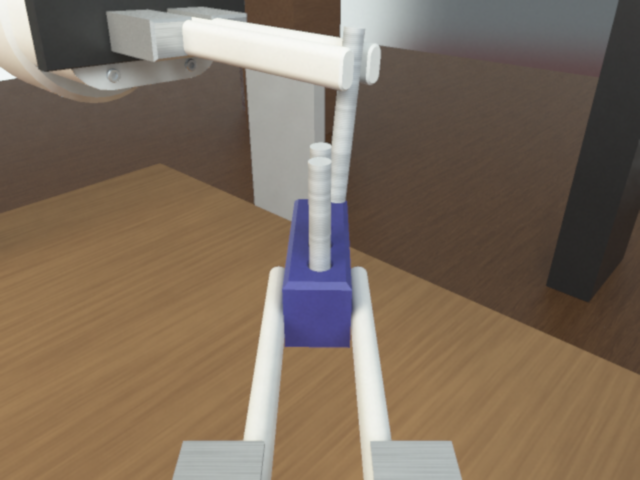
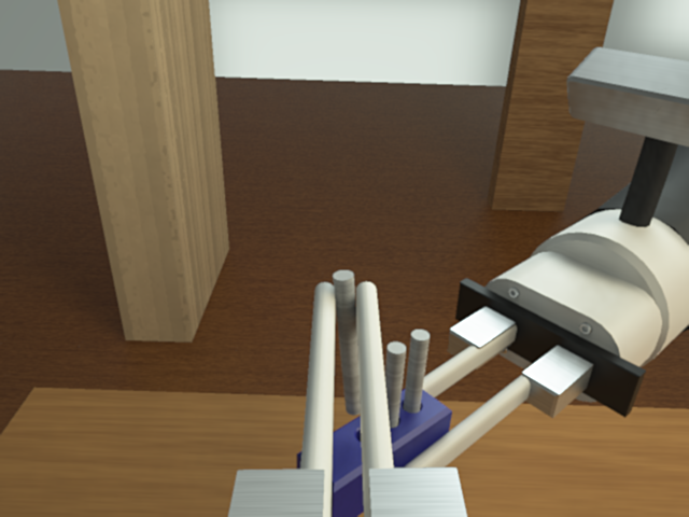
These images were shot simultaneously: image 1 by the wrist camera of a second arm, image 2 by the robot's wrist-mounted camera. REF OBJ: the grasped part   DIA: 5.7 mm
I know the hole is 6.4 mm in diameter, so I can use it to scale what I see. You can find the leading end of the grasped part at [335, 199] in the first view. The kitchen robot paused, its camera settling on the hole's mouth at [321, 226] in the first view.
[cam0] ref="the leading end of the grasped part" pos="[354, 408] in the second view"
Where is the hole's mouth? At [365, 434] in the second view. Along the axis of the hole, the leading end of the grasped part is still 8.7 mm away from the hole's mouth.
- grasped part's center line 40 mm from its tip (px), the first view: [350, 61]
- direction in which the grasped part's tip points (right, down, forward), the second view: [0.07, 0.88, 0.47]
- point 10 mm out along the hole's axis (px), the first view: [321, 197]
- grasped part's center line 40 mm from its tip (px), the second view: [345, 301]
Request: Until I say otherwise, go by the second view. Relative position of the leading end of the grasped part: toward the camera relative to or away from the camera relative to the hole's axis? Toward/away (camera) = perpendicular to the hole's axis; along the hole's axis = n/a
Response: away
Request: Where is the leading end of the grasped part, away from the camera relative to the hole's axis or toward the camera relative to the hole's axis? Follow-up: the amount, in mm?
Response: away, 2.1 mm
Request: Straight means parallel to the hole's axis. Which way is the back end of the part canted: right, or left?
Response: It's canted left.
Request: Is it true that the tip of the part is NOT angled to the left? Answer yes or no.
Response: yes
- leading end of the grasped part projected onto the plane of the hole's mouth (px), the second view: [353, 428]
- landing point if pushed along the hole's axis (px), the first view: [335, 224]
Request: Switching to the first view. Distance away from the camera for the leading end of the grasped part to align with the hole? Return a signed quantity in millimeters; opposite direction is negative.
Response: -1.4
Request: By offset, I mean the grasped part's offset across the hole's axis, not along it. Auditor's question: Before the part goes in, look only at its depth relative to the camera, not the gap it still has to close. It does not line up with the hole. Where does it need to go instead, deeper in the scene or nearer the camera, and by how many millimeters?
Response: Nearer the camera, 1.4 mm
